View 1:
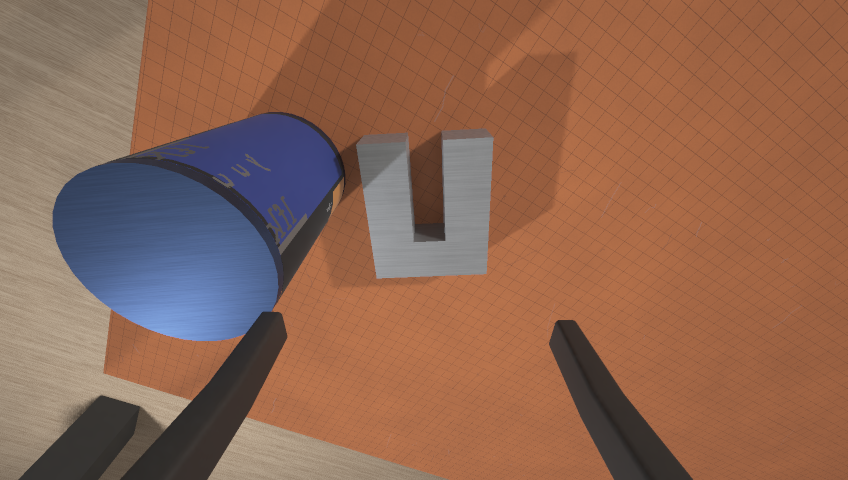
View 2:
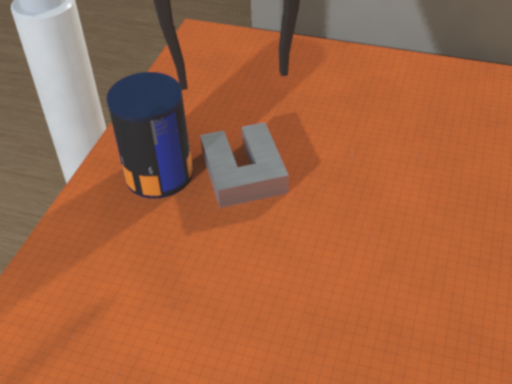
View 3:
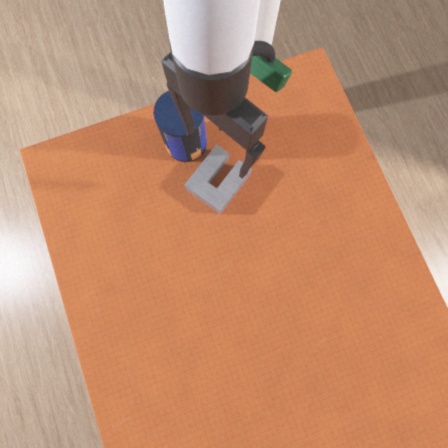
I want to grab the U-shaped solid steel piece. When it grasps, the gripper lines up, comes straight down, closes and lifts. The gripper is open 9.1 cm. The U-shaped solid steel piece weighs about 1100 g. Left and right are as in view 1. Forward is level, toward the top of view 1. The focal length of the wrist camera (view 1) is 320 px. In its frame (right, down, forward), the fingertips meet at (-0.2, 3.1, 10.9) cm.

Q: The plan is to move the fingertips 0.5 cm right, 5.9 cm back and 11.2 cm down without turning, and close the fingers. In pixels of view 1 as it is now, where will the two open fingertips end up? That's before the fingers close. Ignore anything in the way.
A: (367, 275) and (491, 279)

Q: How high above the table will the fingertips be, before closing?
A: 1.2 cm

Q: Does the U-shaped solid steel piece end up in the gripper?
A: No.
